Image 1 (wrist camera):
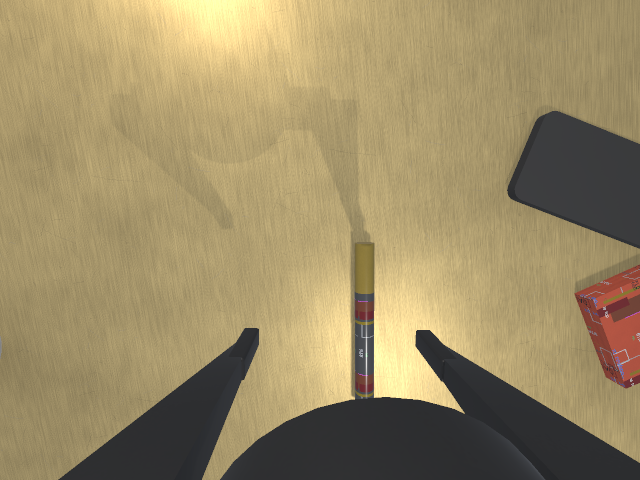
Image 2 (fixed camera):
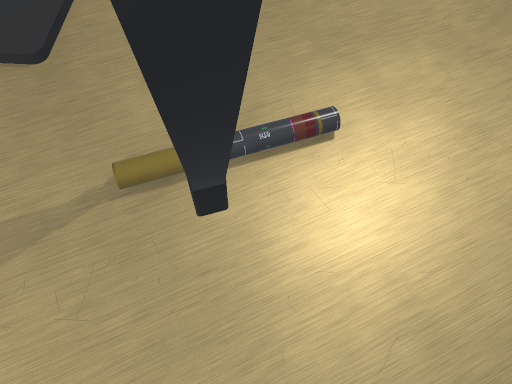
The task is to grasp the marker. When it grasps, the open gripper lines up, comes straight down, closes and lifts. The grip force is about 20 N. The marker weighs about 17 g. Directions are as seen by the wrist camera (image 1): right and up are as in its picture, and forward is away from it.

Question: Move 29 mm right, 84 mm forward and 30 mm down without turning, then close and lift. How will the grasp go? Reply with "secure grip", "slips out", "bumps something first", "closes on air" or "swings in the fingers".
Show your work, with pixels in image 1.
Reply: Open fingertips: (315, 339) and (416, 340)
Their height above the table: 7 mm
Way in: clear.
The fingers overlap it by 9 mm from their tips.
Width at the pads: 15 mm
Once gripped, the pads press on it head-on.
Weight: about 17 g
Center of mass: (364, 326), 12 mm horizontally from the middle of where it's gripped
The pads can hold that.
Answer: secure grip

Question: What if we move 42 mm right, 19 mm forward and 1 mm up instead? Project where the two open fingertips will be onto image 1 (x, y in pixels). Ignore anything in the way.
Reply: (334, 324) and (473, 326)

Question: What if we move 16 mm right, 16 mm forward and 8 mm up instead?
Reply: (292, 314) and (433, 316)

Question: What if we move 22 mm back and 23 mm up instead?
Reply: (249, 303) and (430, 305)

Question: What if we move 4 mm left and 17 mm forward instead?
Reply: (259, 327) and (400, 328)

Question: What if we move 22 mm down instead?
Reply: (259, 376) and (415, 377)

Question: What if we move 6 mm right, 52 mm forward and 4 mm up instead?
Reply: (282, 307) and (399, 309)

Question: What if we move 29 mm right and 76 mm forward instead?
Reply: (314, 305) and (420, 306)

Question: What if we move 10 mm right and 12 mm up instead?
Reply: (277, 314) and (433, 316)
